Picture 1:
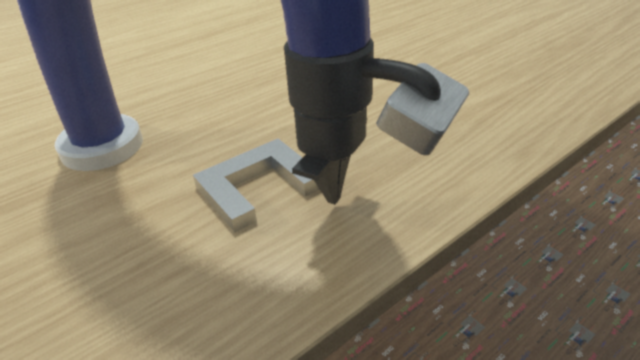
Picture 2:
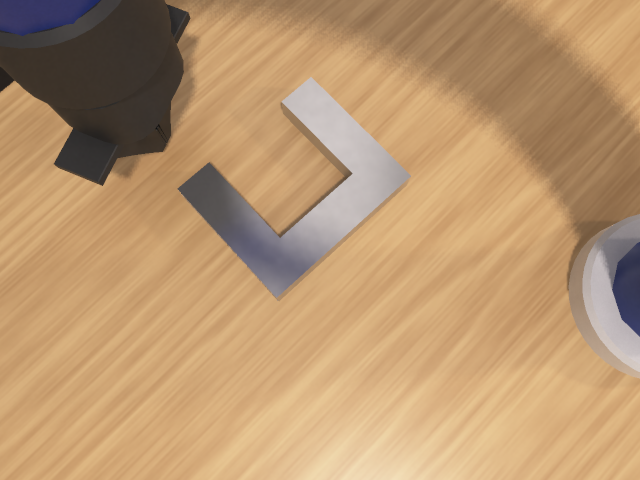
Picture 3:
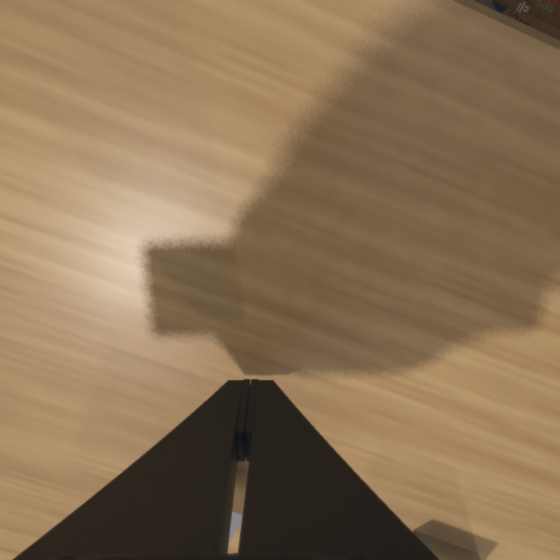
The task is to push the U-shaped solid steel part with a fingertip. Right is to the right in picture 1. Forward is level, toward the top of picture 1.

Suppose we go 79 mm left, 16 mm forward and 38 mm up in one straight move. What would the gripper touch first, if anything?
Nothing
